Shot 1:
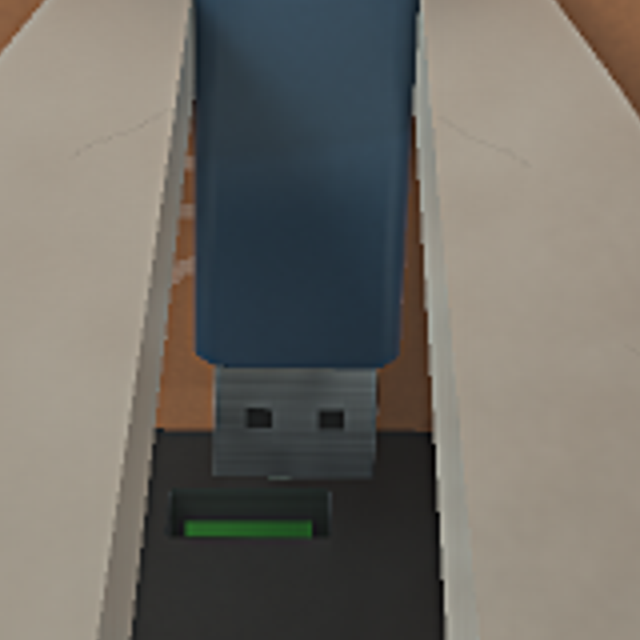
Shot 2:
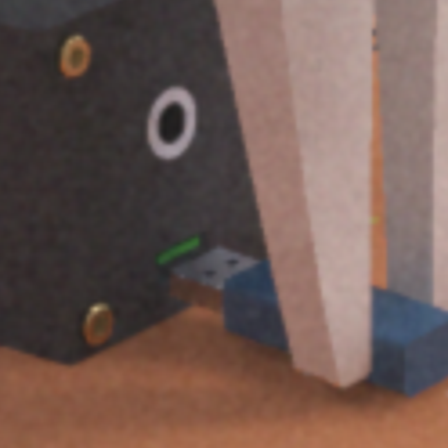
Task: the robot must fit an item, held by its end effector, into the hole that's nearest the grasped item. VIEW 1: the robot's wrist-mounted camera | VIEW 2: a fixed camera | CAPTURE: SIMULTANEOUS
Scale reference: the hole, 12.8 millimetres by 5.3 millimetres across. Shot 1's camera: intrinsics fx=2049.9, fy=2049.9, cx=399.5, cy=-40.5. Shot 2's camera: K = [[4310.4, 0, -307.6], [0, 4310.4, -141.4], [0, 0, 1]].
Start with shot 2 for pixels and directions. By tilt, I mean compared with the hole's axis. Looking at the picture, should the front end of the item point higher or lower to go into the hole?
lower
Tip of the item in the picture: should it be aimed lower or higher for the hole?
lower
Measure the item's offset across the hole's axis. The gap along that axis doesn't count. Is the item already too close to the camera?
Yes
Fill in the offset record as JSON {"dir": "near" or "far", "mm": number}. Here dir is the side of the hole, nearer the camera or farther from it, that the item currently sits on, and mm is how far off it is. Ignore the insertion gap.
{"dir": "near", "mm": 2.9}
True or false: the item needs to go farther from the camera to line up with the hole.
True
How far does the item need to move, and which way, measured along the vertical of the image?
1.8 mm toward the top
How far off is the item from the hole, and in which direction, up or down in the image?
1.8 mm down
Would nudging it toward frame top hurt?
No
